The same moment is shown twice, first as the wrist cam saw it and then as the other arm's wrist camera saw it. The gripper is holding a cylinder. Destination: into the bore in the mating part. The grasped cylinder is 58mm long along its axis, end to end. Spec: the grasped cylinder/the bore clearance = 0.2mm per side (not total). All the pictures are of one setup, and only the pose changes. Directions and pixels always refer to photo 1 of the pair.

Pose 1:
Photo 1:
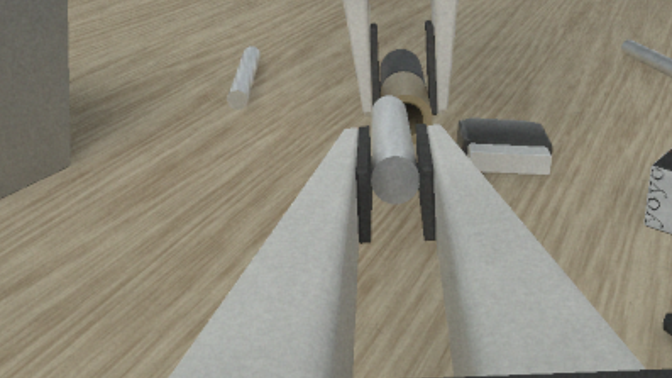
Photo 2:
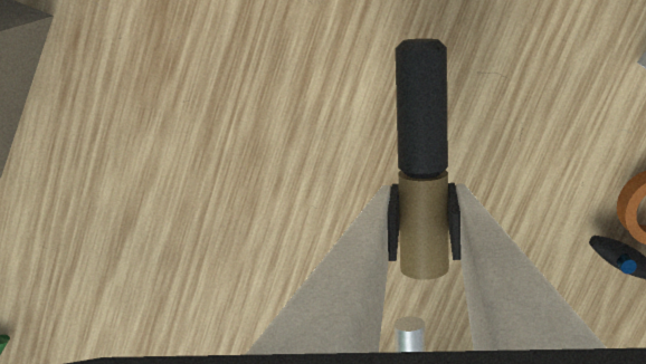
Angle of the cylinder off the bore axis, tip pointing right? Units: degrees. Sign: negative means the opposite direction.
0
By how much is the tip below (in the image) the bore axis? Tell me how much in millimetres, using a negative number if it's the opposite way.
-5.1
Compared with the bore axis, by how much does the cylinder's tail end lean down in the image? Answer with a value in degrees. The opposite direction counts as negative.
-4
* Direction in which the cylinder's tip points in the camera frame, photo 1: [-0.01, -0.05, 1.00]
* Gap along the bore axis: 12.4 mm

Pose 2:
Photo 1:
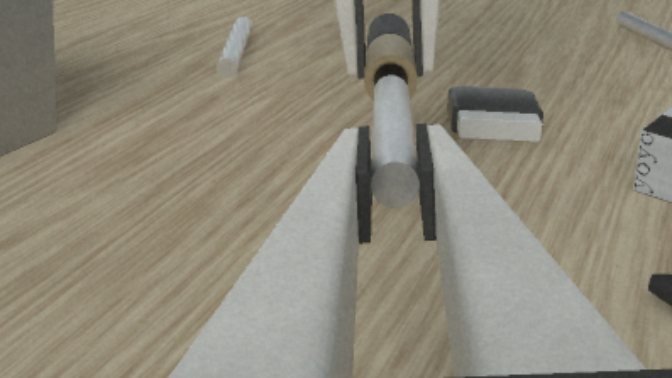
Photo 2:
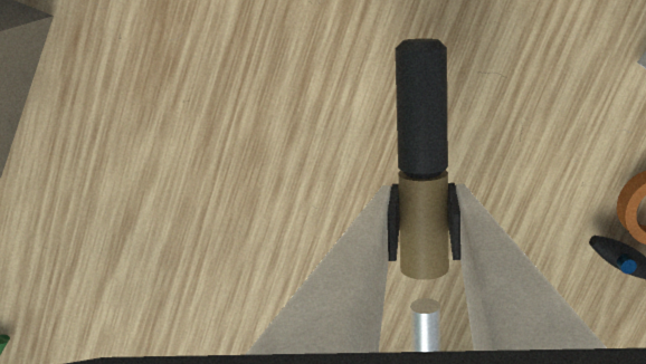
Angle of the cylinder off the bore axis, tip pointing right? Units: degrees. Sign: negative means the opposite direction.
0
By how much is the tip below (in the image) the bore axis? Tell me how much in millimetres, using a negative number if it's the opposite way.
0.0
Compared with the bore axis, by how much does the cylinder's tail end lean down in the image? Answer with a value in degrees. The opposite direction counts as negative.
0
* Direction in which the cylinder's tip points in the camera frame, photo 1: [0.00, -0.14, 0.99]
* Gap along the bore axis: 10.6 mm

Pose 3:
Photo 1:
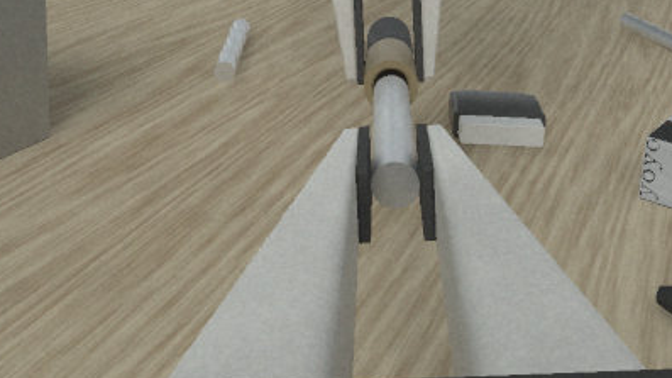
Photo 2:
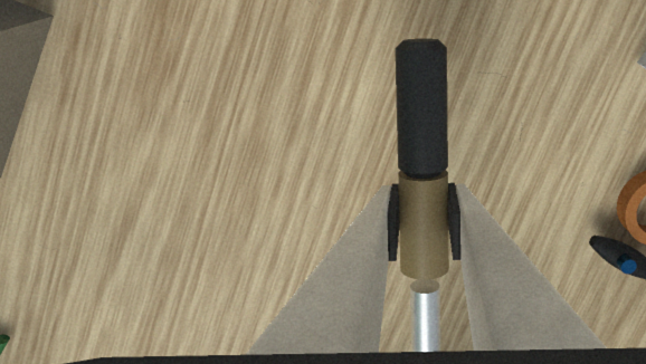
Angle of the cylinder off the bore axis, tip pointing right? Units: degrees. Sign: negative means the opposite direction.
0
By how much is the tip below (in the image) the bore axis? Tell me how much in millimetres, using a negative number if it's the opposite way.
0.0
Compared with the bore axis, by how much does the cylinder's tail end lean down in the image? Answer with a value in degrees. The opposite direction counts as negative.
0
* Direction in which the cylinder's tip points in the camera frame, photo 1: [0.00, -0.14, 0.99]
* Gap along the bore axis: 5.0 mm
